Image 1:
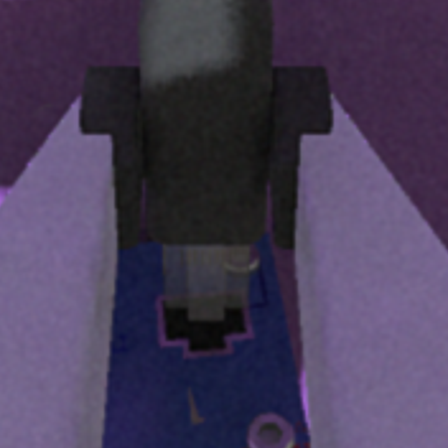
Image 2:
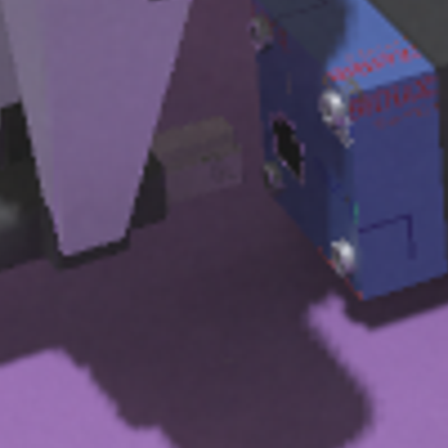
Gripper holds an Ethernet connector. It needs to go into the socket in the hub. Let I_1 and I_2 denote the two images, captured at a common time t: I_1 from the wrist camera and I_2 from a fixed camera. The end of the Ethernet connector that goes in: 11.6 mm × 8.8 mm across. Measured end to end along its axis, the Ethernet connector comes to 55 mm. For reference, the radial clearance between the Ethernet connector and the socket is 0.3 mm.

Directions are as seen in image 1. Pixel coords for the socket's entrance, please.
[203, 317]
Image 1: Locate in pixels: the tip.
[206, 287]
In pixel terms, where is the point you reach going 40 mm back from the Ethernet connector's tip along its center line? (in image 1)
[206, 66]
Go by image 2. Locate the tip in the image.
[230, 148]
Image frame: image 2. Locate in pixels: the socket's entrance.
[288, 148]
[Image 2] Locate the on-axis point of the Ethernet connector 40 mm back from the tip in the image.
[14, 214]
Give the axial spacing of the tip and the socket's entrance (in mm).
11 mm
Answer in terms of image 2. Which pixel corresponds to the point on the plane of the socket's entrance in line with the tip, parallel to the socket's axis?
[287, 131]
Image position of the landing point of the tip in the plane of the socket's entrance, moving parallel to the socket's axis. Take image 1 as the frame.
[206, 338]
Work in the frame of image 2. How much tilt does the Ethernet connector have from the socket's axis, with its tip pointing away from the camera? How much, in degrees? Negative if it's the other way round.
0.0
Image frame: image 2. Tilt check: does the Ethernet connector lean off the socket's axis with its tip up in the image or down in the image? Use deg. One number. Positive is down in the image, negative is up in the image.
0.0
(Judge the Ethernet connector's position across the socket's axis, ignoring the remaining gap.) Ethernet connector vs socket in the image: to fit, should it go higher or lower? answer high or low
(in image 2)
low
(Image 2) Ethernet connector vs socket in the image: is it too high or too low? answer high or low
high
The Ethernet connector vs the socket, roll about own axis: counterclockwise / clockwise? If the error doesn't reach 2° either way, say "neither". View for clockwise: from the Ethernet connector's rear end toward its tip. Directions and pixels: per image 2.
Clockwise
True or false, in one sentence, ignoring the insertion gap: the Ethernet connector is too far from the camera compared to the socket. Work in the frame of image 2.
False, it is not too far from the camera.
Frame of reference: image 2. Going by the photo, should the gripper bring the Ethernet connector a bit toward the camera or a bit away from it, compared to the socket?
A bit away from the camera, 2 mm.
